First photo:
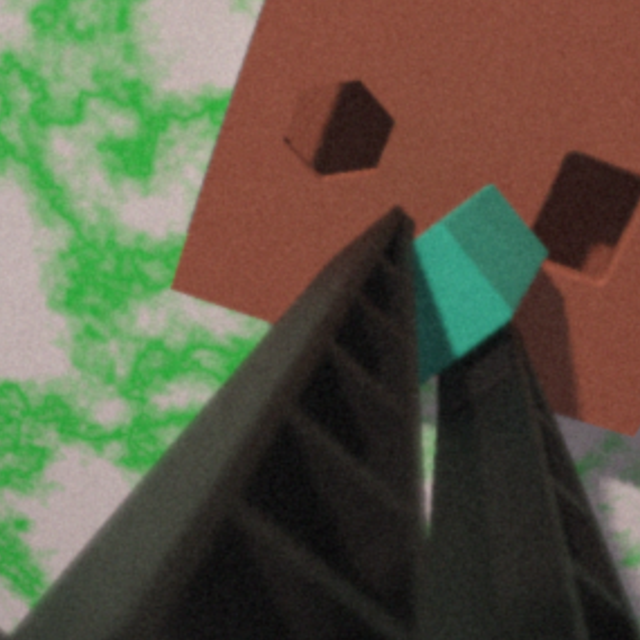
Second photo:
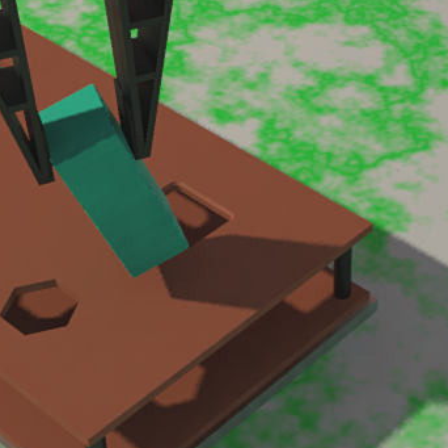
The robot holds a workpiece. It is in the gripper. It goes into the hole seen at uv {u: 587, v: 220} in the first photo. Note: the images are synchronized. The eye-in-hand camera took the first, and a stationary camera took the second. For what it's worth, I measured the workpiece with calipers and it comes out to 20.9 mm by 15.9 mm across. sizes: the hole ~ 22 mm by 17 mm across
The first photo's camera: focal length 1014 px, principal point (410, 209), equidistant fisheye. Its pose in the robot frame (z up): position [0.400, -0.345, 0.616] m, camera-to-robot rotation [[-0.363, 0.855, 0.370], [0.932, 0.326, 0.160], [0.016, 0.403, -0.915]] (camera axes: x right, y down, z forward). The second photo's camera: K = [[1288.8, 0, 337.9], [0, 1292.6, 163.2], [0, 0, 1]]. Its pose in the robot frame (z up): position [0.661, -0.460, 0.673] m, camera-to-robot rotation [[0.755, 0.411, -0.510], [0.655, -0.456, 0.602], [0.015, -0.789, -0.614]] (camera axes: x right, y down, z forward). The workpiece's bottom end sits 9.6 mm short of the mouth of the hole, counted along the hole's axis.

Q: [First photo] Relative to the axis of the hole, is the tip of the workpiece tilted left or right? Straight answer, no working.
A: Right
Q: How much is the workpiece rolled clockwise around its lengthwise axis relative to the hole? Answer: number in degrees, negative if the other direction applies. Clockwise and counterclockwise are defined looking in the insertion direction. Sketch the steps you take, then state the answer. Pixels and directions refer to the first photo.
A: Across its tip, its midline runs from (445, 218) to (503, 290)
Matched to the hole, that would run from (433, 235) to (516, 273)
So it's rolled about 27° clockwise
Answer: +27
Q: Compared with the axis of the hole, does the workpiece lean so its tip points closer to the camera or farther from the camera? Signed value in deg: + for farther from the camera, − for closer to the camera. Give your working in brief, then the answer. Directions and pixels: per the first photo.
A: Tip at (474, 254)
30 mm back along its center line: (437, 293)
If it were straight, that would be at (489, 345)
The difference has a component of 56.6 px closer to the camera
At about 5.96 px/mm, that's 56.6 / 5.96 = 9.5 mm
Its back end leans asin(9.5 / 30) = 18° that way, so its tip points farther from the camera
Answer: +18
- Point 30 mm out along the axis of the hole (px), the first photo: (620, 300)
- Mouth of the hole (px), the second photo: (181, 213)
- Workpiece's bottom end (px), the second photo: (149, 236)
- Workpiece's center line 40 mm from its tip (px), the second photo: (78, 131)
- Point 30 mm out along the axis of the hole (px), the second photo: (174, 122)
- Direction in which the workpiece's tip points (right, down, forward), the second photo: [0.31, 0.65, 0.70]
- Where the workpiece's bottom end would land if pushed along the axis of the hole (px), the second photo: (152, 265)
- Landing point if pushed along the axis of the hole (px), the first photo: (470, 231)
